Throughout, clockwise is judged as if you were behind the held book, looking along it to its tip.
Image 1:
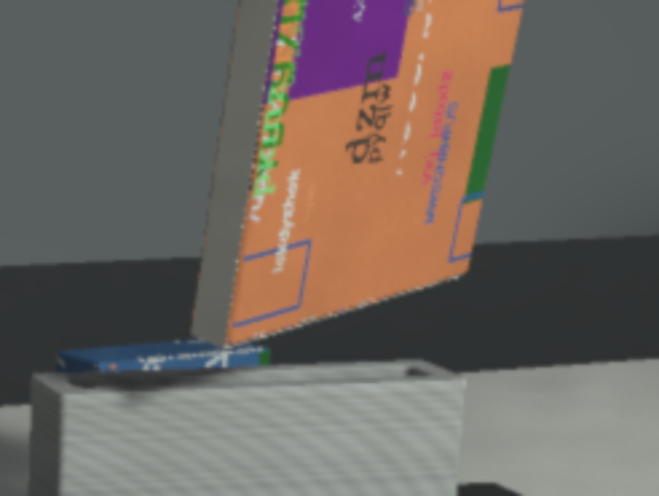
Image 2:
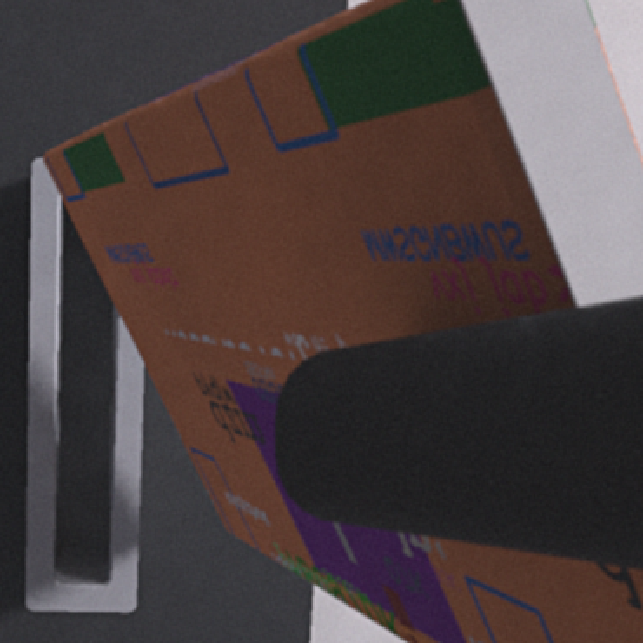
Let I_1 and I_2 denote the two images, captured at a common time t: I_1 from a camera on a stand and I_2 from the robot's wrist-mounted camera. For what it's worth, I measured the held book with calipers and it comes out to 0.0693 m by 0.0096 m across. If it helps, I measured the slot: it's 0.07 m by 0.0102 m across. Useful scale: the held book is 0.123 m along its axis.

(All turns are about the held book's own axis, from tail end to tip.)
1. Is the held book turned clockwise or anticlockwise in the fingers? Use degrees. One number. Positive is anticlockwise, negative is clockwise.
29
